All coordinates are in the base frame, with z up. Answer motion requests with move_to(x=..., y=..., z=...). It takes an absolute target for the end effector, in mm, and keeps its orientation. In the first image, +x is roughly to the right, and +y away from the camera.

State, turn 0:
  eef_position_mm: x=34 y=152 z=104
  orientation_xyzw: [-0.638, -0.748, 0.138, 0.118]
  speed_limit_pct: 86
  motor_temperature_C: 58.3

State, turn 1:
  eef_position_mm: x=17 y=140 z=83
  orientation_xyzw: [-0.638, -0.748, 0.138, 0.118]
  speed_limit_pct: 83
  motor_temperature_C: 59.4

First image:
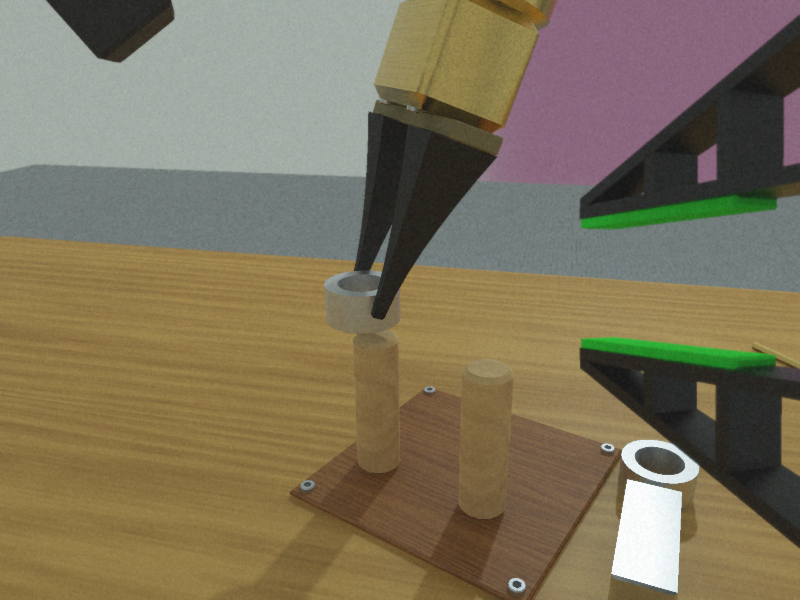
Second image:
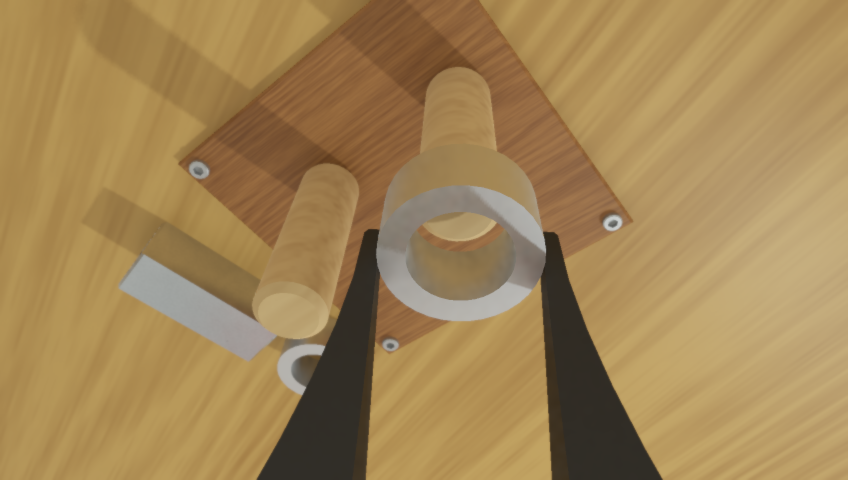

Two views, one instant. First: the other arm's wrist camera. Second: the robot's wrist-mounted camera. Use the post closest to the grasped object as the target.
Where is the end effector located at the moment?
x=17 y=140 z=83
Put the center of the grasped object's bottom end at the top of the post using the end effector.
move_to(x=22, y=141, z=75)
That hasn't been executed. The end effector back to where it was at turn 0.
move_to(x=34, y=152, z=104)
